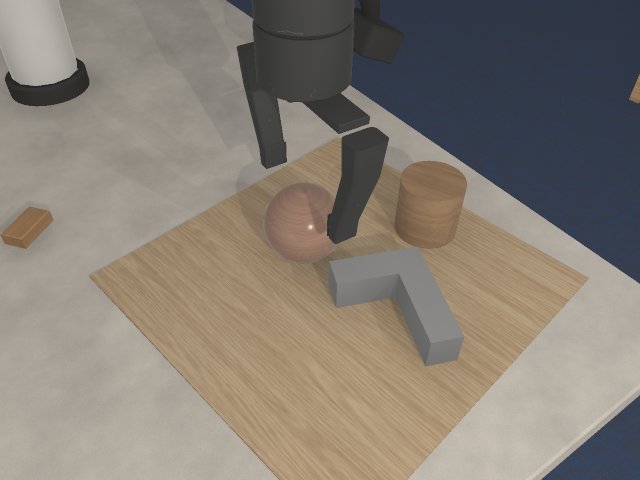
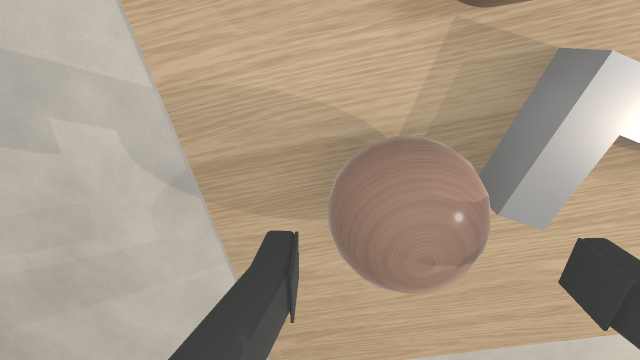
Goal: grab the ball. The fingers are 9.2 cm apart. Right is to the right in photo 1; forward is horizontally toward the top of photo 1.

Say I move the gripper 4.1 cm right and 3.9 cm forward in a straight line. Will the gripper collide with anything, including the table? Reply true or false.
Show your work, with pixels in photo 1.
Path of the gripper's tip: (305, 196) to (356, 166)
Height above the table: 6.2 cm to 6.2 cm
Nothing is in the way.
Answer: false
